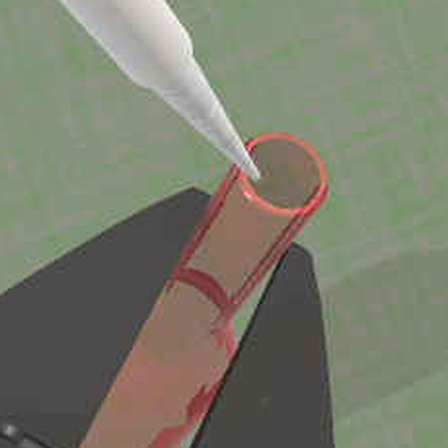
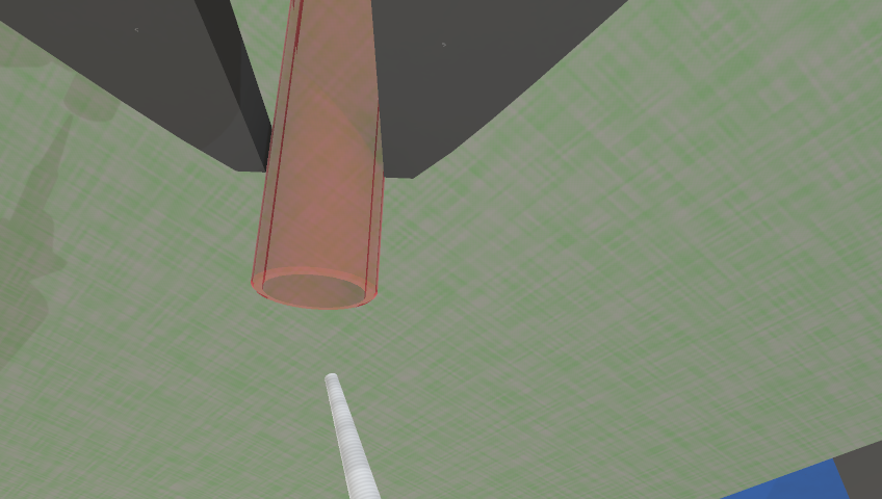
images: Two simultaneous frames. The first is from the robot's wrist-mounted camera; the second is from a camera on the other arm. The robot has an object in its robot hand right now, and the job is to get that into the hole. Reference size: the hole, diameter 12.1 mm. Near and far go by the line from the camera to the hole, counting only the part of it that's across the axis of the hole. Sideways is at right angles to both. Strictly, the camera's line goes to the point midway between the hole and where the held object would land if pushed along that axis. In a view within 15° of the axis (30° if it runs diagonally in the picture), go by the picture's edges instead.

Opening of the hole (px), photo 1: [283, 172]
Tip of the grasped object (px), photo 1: [256, 176]
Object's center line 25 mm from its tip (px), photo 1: [215, 126]
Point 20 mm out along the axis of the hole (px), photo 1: [328, 107]
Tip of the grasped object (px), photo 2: [330, 377]
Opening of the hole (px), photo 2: [314, 292]
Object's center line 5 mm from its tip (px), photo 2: [342, 419]
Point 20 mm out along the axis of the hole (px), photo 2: [296, 470]
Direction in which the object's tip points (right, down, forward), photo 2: [-0.33, -0.65, 0.69]
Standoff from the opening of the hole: 12.1 mm
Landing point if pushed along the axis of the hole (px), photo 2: [341, 260]
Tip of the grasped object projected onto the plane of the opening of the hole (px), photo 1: [231, 213]

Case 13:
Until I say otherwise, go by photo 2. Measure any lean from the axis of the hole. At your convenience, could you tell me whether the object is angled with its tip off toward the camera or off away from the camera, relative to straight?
Away

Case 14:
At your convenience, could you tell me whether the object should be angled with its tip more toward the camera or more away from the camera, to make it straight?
Toward

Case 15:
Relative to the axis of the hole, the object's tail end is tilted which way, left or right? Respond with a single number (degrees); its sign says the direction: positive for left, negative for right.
-16

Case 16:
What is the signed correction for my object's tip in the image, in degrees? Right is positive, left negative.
16°

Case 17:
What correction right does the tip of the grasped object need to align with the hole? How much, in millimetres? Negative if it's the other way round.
-2.5

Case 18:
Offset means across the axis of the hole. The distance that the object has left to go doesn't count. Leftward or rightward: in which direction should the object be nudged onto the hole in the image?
Leftward

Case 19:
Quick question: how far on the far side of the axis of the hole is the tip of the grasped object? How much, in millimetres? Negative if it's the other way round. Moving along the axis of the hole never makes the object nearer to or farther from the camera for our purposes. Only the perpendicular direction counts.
-11.1

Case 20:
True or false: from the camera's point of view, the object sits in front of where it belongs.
True
